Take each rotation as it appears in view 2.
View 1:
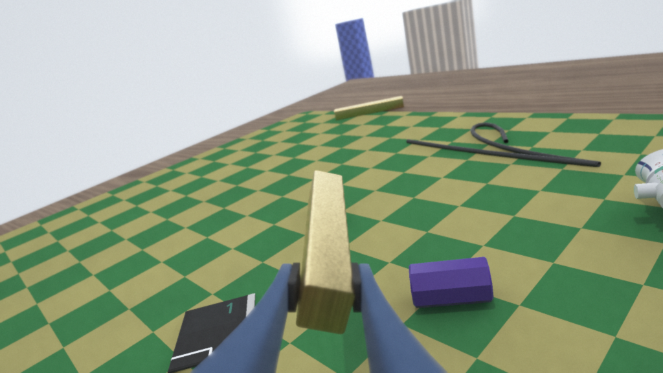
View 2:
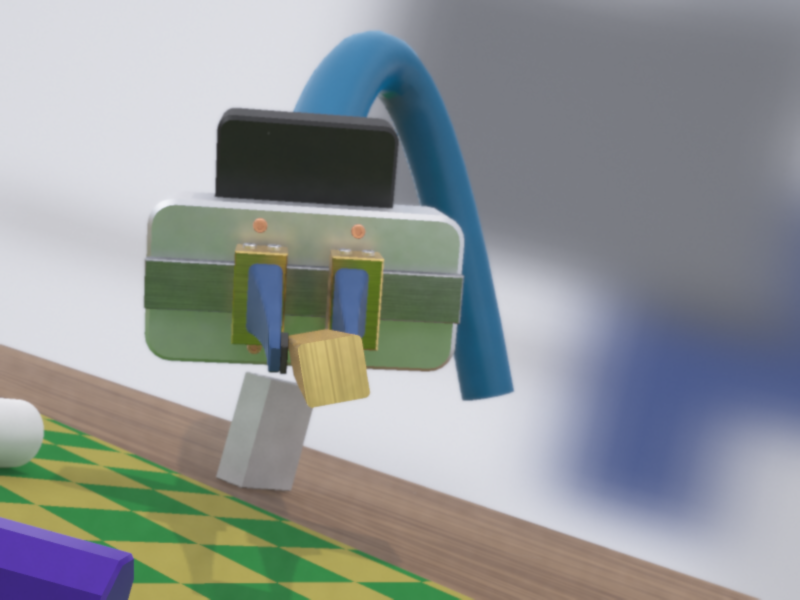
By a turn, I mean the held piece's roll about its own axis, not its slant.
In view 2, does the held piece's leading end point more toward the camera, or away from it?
toward

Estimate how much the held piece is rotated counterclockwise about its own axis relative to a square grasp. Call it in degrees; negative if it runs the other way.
12
